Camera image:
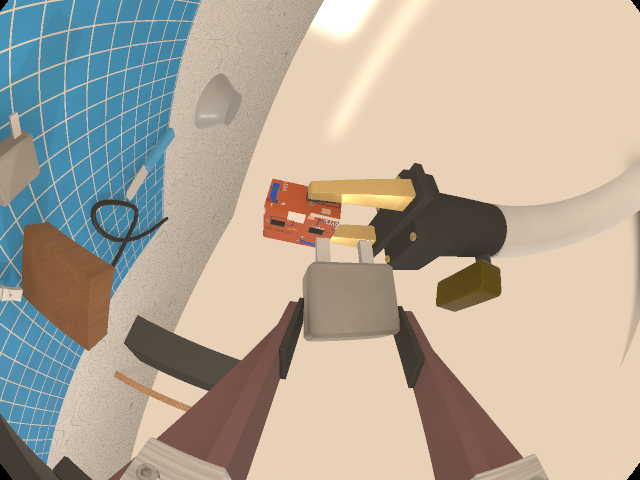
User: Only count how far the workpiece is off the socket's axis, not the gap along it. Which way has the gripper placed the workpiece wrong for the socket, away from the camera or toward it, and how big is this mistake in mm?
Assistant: Toward the camera, 10.9 mm.
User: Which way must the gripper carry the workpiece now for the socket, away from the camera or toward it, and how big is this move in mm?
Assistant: Away from the camera, 10.9 mm.
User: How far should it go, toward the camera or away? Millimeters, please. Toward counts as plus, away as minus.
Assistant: -10.9 mm
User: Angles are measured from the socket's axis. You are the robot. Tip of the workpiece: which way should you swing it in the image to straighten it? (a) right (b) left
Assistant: a
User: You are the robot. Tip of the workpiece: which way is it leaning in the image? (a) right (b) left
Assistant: b
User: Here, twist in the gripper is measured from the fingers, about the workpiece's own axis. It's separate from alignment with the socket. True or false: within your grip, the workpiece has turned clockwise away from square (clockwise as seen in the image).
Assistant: True
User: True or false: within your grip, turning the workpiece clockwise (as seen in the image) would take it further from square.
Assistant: True
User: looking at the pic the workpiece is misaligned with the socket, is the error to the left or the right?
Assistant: to the right
